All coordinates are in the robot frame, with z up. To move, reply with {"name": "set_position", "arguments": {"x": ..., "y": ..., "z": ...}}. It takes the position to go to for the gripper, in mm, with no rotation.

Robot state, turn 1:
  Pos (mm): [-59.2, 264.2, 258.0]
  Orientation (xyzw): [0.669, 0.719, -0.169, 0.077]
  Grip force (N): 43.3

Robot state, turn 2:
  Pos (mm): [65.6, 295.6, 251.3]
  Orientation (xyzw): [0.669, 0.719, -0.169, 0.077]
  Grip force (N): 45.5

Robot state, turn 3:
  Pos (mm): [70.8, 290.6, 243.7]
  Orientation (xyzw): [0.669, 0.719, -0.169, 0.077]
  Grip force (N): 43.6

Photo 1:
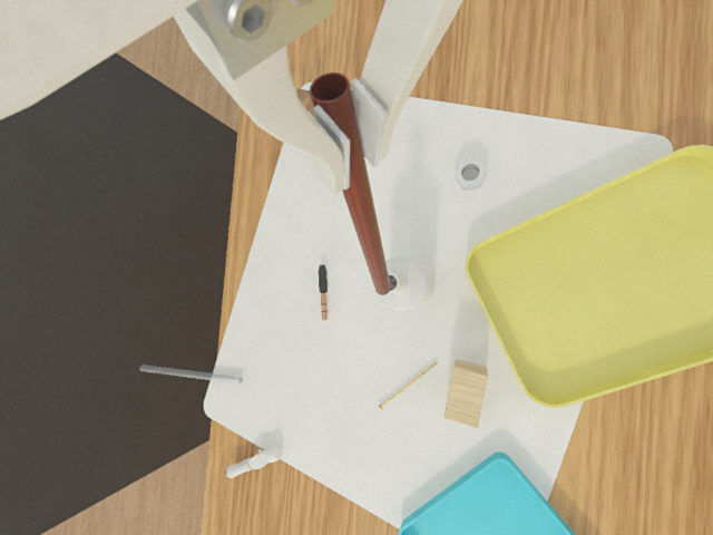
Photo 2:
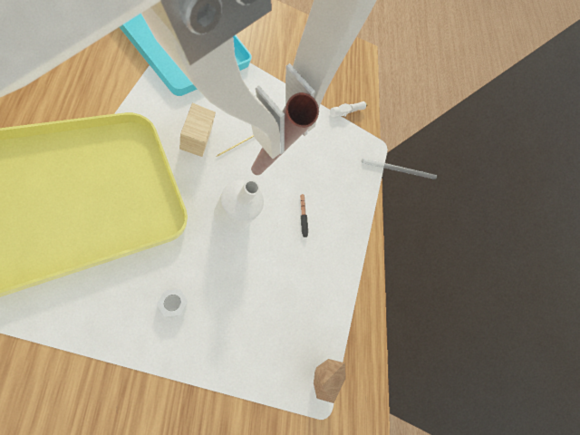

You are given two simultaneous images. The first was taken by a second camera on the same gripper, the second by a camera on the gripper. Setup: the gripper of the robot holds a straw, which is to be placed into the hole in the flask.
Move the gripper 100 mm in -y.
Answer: {"name": "set_position", "arguments": {"x": 70.8, "y": 190.6, "z": 243.7}}

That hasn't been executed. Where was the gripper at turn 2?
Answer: [65.6, 295.6, 251.3]
